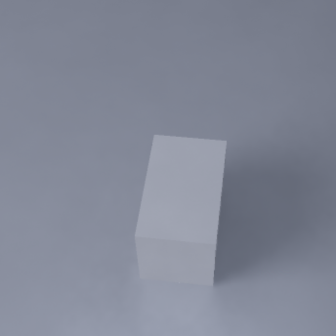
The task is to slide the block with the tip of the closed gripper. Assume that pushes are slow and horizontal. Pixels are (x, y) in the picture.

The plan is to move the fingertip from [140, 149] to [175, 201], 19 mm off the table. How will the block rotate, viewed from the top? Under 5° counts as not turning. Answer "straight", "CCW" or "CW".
CW
